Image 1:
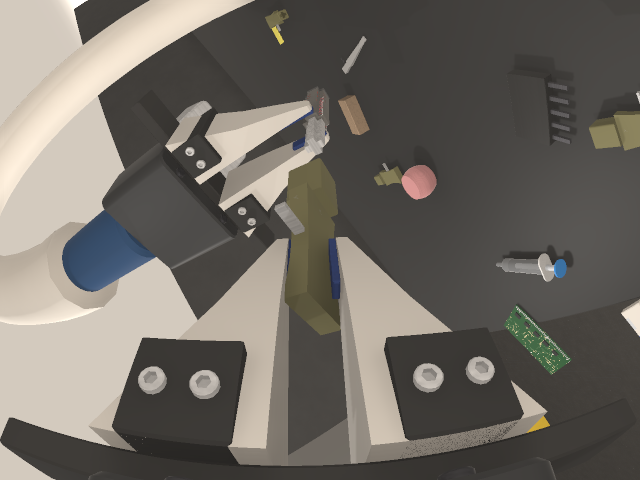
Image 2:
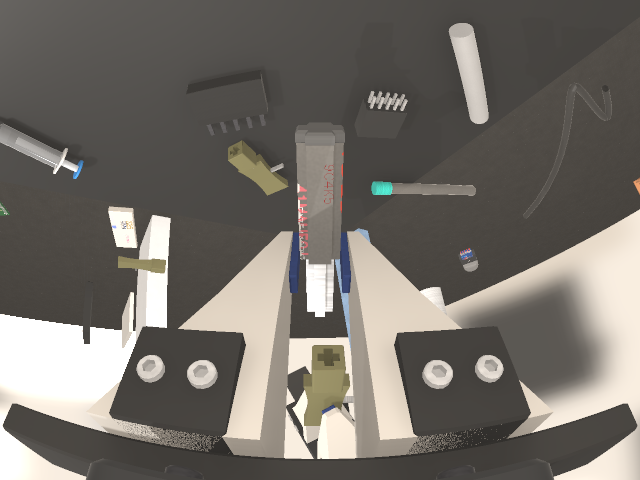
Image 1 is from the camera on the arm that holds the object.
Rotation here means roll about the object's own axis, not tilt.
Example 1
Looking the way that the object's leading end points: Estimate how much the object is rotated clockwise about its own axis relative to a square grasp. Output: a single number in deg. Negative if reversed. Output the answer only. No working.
-27
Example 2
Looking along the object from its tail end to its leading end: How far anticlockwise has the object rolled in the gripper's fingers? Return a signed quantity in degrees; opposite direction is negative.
27
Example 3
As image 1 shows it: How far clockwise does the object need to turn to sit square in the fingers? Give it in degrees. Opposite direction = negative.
27
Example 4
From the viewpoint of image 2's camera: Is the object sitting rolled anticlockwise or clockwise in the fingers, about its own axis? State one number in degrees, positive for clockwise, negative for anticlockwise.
27
